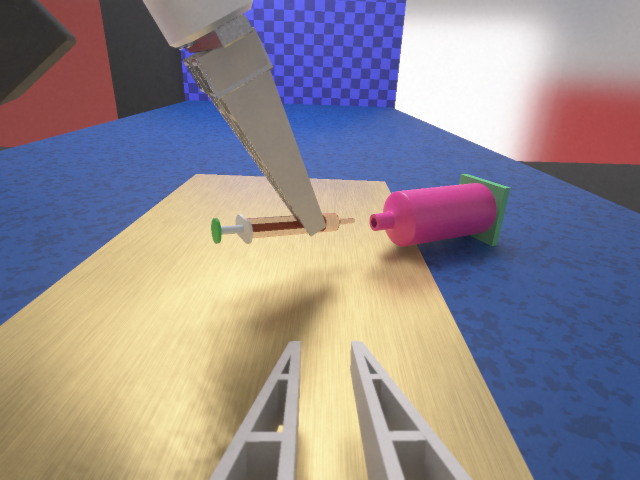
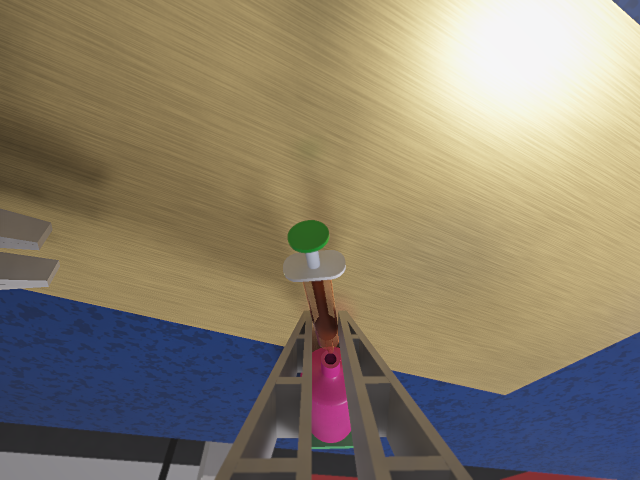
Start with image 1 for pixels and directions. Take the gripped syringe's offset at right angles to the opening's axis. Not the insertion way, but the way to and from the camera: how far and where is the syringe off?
1.4 mm too close to the camera

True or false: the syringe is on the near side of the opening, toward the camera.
True

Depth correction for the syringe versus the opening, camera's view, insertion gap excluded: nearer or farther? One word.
farther

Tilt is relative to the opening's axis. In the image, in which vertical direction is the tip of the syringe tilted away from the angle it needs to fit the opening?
Down

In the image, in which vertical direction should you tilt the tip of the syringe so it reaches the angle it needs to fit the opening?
Up

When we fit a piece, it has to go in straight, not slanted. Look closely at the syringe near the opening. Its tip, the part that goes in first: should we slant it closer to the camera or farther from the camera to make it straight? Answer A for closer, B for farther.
A

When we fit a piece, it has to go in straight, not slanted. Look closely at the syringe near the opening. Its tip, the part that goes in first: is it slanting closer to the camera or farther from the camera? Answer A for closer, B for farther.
B

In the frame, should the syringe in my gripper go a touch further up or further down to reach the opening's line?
down

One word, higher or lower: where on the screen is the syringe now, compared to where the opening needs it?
higher
